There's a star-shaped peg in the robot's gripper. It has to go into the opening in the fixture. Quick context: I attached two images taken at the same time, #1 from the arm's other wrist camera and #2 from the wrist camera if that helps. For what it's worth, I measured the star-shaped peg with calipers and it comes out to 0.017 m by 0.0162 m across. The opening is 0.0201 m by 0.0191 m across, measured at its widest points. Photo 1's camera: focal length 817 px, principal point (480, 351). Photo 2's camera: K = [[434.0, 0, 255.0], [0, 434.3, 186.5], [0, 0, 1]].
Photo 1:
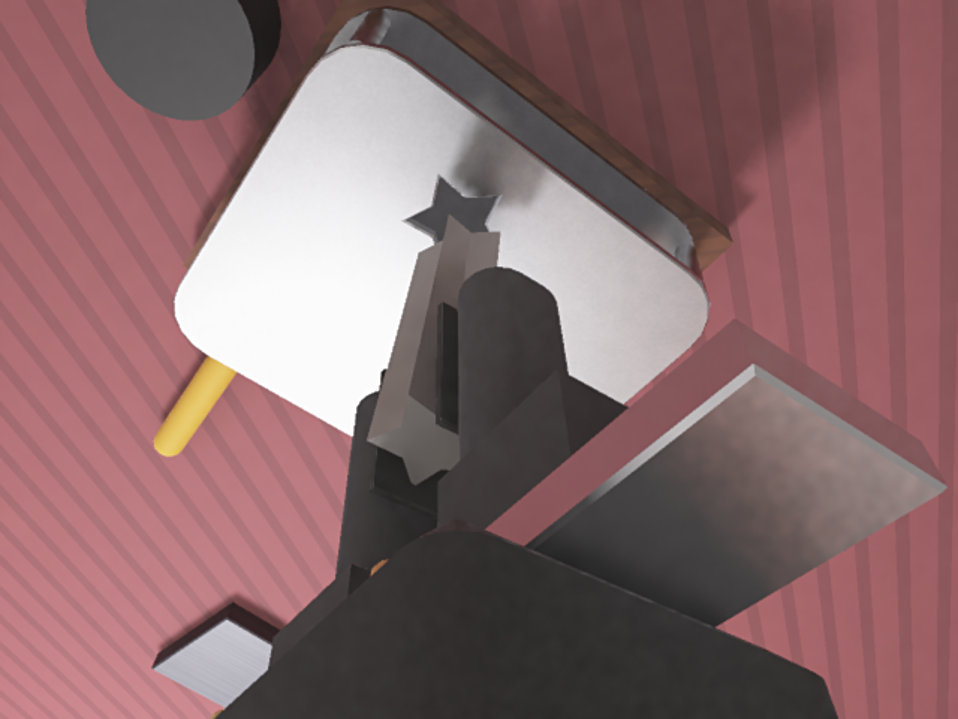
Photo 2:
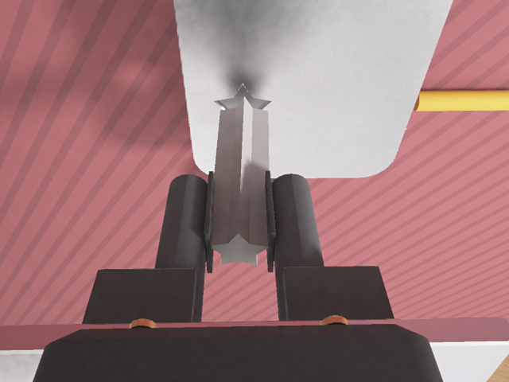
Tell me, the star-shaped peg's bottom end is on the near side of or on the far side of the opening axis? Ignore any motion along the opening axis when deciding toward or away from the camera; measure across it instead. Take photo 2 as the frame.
near side
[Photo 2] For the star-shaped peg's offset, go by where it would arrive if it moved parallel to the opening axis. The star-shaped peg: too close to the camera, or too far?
Too close
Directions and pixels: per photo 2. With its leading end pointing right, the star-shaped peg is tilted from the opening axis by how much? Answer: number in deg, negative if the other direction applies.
2
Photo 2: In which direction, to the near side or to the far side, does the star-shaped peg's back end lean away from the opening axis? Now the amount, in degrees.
1 deg to the far side
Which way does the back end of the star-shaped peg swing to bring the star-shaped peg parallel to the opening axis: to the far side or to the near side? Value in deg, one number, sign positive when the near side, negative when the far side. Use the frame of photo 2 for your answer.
1
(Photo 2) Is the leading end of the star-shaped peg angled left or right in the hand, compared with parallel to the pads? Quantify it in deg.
2 deg right
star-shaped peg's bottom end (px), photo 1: (463, 254)
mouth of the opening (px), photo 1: (456, 223)
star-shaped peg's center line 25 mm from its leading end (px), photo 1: (451, 322)
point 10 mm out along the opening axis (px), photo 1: (451, 247)
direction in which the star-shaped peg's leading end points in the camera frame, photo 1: [0.07, -0.57, 0.82]
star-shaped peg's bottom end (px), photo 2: (244, 116)
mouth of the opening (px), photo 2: (242, 108)
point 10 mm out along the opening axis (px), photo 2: (242, 126)
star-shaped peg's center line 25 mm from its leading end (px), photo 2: (242, 167)
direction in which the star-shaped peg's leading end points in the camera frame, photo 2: [0.01, -0.76, 0.65]
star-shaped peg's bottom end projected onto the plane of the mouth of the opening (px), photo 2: (244, 102)
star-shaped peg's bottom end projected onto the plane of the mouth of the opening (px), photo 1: (467, 233)
